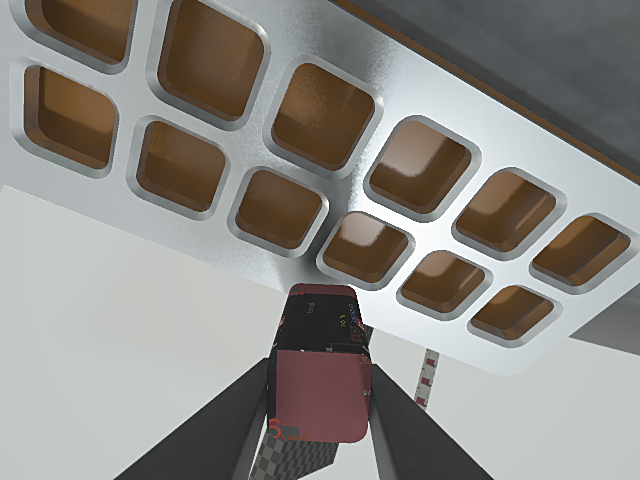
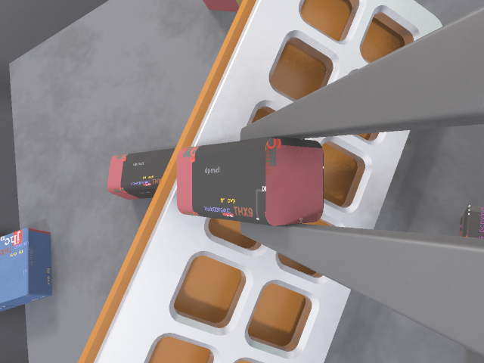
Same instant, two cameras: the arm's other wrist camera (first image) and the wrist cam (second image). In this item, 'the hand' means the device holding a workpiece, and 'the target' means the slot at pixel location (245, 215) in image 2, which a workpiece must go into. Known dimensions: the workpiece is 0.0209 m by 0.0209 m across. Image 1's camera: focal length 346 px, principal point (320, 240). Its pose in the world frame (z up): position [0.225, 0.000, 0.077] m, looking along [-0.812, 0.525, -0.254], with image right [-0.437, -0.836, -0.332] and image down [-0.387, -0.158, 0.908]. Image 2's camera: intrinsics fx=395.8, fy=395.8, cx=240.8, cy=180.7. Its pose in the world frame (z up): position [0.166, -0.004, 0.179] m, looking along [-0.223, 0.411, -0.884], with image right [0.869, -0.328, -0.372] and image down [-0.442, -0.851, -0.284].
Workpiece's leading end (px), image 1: (321, 315)
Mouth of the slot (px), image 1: (364, 253)
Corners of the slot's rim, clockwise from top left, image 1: (350, 211), (414, 241), (377, 290), (317, 265)
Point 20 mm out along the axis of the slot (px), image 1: (370, 298)
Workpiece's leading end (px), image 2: (205, 181)
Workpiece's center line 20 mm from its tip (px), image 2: (245, 181)
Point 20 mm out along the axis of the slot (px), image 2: (266, 220)
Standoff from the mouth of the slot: 10.3 mm
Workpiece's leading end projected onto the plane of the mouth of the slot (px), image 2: (198, 180)
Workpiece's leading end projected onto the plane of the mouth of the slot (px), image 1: (322, 293)
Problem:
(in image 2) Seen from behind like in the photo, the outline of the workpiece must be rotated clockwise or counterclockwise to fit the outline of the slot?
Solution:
clockwise
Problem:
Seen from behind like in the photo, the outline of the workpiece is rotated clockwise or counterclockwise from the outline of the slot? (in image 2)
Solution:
counterclockwise
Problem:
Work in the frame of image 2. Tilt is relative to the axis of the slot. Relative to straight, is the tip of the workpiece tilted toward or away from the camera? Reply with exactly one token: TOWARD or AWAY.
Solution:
TOWARD
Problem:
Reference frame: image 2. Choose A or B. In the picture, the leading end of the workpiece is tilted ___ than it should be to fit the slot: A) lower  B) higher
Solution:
A
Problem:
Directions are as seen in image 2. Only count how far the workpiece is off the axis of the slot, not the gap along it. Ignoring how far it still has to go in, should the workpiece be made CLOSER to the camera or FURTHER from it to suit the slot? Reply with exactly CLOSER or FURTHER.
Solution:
FURTHER
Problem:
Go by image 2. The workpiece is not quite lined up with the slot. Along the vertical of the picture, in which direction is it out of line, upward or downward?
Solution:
Upward
